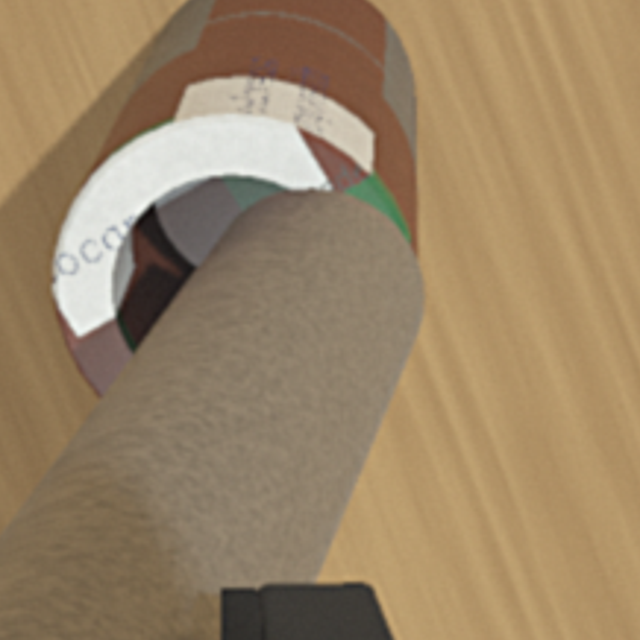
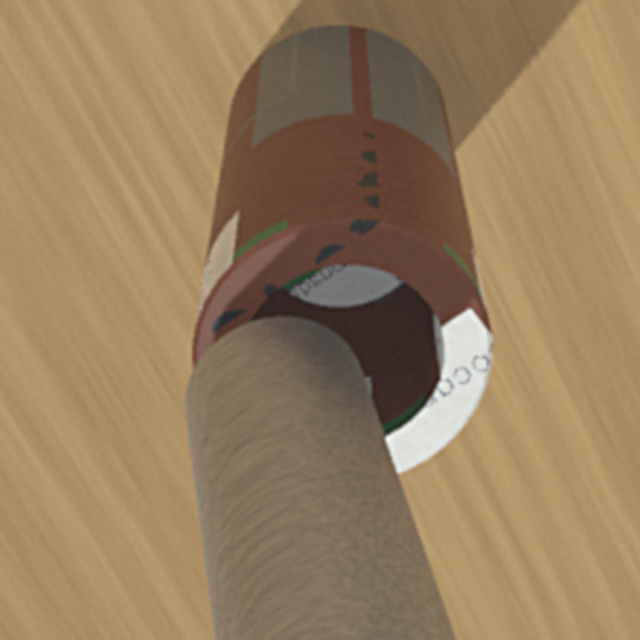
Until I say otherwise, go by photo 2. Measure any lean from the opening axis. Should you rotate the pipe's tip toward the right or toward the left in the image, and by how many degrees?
Toward the right, 8°
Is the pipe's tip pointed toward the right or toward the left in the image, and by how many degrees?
Toward the left, 8°
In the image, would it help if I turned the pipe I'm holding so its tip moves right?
Yes
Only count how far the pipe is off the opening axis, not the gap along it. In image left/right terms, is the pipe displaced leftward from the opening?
Yes
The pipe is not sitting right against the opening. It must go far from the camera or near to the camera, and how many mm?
Near to the camera, by 1.7 mm.
